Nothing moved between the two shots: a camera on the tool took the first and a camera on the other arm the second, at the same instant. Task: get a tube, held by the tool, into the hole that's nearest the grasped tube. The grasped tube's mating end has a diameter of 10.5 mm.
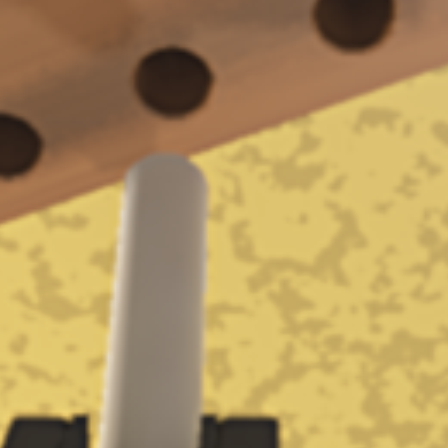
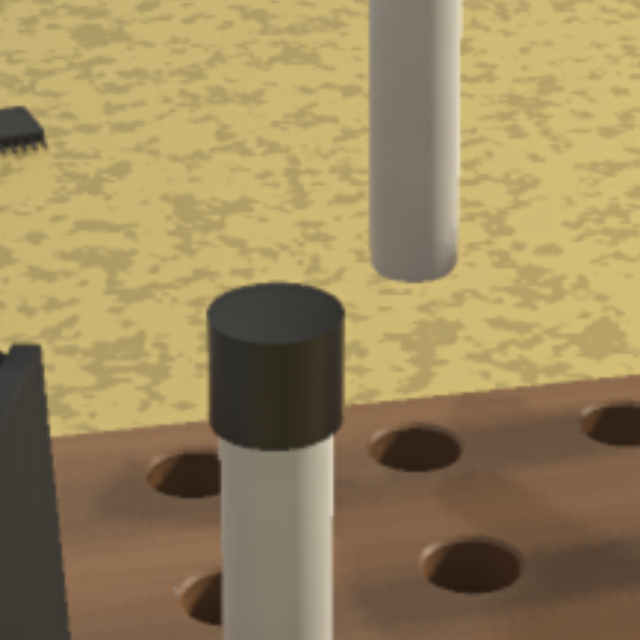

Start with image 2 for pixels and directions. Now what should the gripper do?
Tilt the tube's rear end 2° closer to the camera, pivoting on its leading end. Shift the tube 1 mm right and 1 mm farther from the camera. Then push it straight in.
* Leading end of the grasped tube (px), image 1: [166, 183]
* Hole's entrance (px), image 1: [173, 84]
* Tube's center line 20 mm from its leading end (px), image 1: [160, 289]
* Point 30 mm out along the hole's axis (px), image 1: [159, 213]
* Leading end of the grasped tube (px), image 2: [414, 266]
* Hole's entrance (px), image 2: [416, 446]
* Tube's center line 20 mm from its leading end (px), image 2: [414, 108]
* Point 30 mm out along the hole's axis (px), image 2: [420, 225]
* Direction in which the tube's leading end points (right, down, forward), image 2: [-0.03, 0.93, 0.36]
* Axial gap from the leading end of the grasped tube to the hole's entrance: 25 mm
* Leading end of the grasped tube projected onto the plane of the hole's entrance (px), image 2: [410, 449]
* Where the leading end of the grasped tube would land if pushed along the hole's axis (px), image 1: [177, 78]
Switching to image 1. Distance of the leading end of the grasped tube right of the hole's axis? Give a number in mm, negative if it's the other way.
0
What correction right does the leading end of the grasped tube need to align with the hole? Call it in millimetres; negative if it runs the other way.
0
